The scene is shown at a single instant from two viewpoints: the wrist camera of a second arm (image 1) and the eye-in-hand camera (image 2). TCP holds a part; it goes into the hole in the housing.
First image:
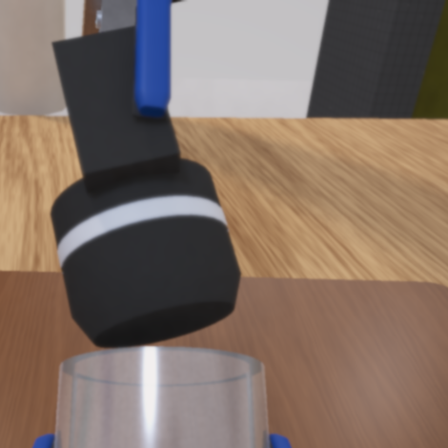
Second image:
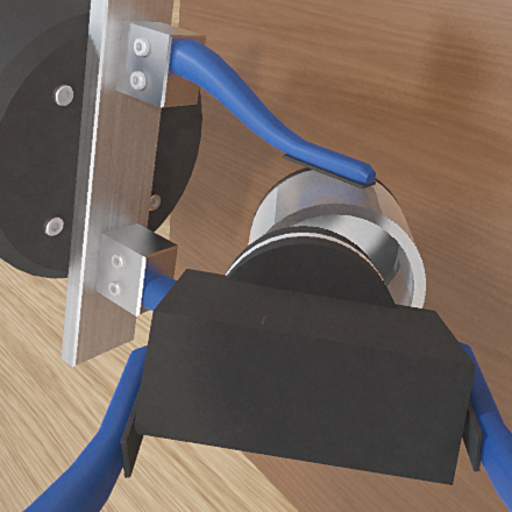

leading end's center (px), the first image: (164, 326)
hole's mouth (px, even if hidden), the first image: (162, 369)
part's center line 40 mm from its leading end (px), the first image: (112, 122)
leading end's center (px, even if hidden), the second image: (302, 302)
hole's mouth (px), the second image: (334, 289)
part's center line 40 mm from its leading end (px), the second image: (304, 387)
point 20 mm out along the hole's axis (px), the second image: (340, 348)
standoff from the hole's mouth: 6.0 mm
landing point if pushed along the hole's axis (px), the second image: (302, 286)
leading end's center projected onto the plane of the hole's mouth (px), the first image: (164, 362)
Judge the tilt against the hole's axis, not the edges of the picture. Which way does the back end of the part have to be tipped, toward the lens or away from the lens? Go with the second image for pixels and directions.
Away from the lens
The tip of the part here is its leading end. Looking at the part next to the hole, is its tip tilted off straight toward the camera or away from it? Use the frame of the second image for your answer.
Its tip is tilted off away from the camera.
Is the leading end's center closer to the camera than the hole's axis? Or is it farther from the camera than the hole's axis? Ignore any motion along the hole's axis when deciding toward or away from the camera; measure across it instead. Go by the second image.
closer
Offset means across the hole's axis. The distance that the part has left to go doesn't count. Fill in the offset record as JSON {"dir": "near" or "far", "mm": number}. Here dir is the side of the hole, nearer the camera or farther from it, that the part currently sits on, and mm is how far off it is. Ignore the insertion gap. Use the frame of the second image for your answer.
{"dir": "near", "mm": 1.0}
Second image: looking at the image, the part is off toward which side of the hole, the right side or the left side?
the left side
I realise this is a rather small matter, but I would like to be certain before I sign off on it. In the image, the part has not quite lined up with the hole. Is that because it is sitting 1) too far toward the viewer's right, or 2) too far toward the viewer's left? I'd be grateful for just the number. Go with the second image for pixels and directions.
2
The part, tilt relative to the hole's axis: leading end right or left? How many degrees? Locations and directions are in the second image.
left, 1 degree
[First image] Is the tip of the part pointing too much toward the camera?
No
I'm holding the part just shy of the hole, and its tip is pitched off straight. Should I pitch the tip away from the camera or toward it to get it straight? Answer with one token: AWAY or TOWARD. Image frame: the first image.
TOWARD
